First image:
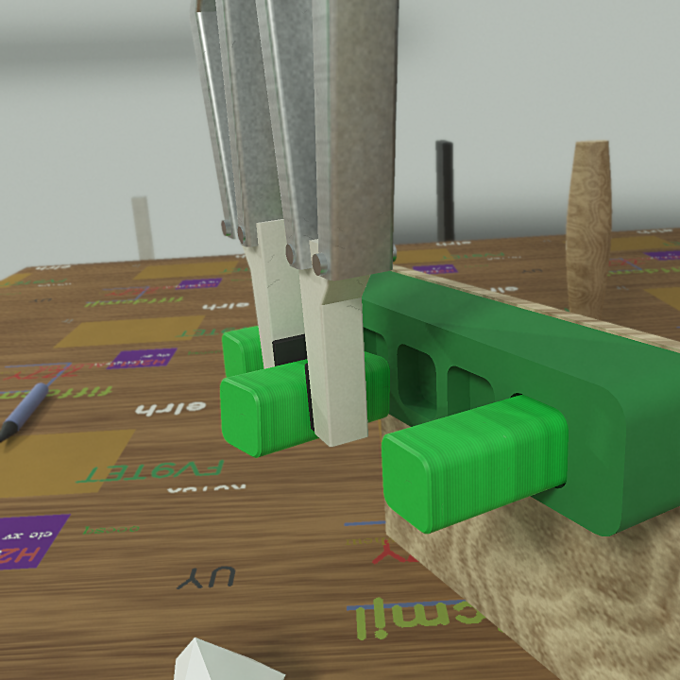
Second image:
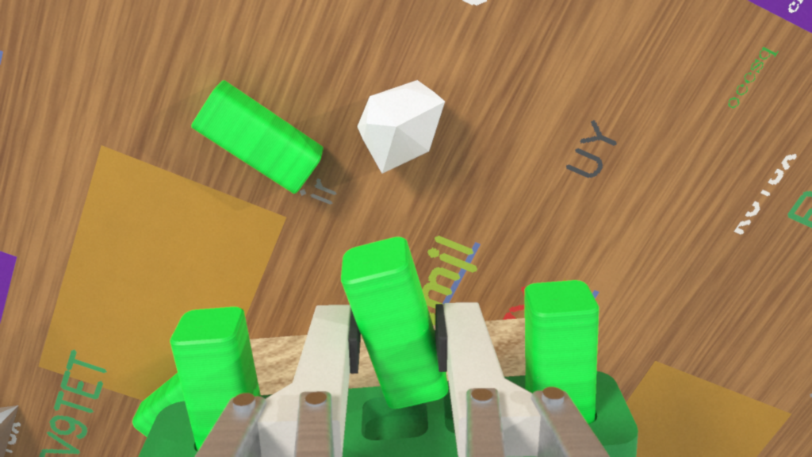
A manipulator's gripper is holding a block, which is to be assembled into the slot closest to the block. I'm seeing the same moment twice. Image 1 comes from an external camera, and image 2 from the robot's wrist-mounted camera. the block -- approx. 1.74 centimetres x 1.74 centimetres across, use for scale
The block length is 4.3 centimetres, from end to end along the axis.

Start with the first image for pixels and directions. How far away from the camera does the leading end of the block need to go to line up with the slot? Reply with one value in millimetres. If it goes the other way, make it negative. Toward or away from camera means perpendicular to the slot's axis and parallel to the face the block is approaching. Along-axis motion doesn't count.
-7
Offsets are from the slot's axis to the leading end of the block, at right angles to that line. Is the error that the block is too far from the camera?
Yes
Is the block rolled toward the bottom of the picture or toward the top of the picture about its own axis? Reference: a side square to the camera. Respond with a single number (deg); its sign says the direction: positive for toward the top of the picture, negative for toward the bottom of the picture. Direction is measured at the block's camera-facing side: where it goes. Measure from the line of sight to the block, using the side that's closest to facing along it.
-23.8
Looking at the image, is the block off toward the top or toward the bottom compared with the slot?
It's off toward the top of the image.
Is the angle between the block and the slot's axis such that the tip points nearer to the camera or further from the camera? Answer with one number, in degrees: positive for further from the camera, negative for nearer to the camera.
11.5
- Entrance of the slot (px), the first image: (416, 381)
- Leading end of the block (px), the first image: (369, 382)
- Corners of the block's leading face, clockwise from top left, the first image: (350, 348), (390, 360), (389, 417), (350, 402)
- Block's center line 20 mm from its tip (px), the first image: (312, 397)
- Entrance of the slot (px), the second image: (394, 416)
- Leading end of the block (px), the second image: (417, 384)
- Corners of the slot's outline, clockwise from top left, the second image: (363, 398), (425, 393), (429, 436), (360, 441)
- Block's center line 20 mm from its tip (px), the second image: (398, 328)
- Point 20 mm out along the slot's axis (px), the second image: (388, 358)
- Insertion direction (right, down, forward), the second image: [0.08, 0.91, 0.41]
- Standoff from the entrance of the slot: 11 mm
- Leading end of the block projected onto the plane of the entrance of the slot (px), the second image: (419, 414)
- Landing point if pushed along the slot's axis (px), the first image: (401, 374)
